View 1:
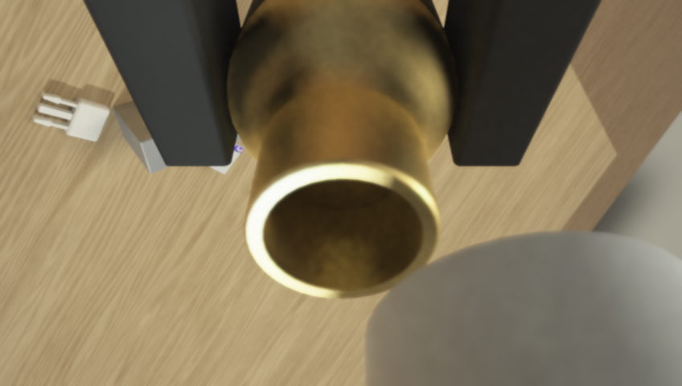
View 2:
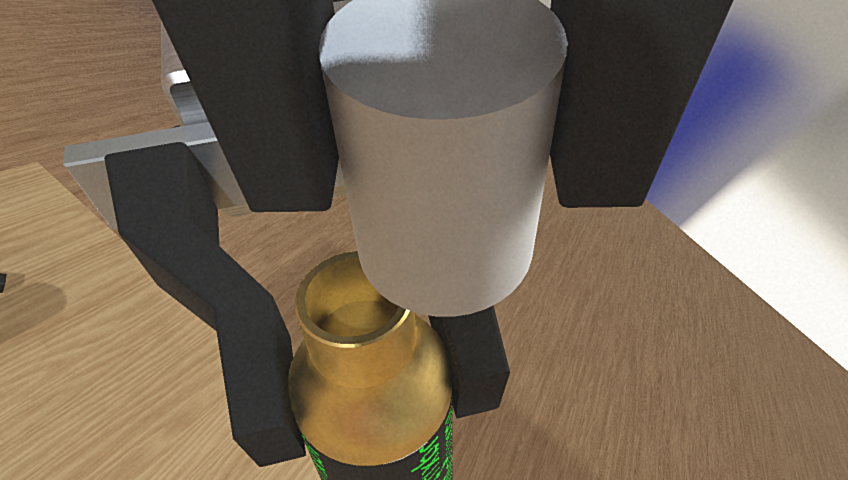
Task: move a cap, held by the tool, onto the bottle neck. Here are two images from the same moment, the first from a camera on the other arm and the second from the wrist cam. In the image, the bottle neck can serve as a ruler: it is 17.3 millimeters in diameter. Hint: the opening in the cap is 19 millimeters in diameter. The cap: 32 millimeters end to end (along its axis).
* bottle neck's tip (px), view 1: [342, 240]
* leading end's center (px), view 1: [522, 333]
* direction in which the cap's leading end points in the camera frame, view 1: [0.01, -0.68, 0.74]
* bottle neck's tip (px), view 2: [353, 294]
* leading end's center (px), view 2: [445, 242]
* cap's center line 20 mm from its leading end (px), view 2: [443, 132]
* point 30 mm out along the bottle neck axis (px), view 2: [320, 132]
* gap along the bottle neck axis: 8.7 mm
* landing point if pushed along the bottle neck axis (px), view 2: [445, 281]
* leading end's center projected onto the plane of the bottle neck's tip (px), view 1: [494, 248]

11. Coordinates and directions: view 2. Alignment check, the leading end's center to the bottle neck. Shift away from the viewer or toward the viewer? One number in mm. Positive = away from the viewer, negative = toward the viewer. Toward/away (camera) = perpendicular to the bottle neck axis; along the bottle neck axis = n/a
-0.6

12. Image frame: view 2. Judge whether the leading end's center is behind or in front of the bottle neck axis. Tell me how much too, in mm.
0.6 mm behind

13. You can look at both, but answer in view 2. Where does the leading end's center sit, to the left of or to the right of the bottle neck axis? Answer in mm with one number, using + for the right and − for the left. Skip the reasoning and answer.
13.6

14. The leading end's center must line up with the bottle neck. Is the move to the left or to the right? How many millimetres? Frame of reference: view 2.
13.6 mm left

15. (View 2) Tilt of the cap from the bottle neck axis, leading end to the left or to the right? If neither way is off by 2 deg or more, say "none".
none

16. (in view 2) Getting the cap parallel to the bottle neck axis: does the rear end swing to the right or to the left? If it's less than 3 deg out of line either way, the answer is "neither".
neither

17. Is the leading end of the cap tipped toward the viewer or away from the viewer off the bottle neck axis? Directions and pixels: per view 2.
away

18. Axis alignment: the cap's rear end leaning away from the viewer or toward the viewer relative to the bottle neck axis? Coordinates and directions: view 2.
toward

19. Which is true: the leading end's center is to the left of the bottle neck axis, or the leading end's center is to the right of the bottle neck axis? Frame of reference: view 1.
right

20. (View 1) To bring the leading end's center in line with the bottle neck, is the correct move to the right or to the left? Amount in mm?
13.1 mm left
